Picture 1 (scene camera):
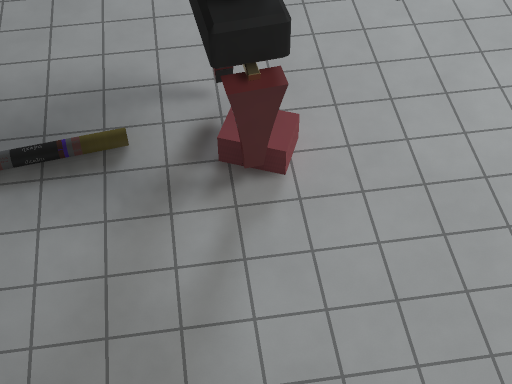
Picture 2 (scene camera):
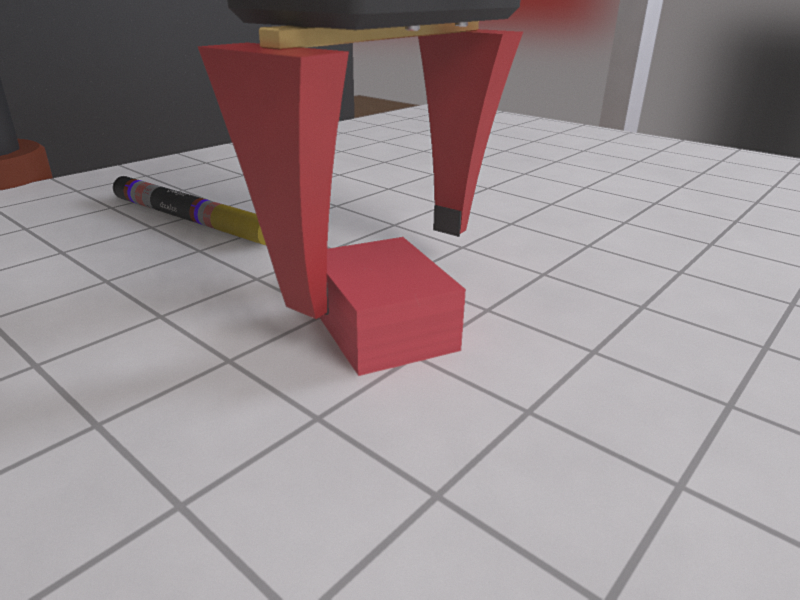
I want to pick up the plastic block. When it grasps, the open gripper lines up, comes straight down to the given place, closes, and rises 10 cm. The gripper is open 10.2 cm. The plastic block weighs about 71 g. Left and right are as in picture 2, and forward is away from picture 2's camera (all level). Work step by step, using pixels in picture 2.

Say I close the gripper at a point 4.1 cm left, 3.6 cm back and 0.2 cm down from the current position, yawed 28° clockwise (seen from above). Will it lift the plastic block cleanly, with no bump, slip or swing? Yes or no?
Open fingertips: (158, 333) and (398, 282)
Their height above the table: 1.6 cm
Way in: a finger hits the plastic block at (392, 250).
Answer: No
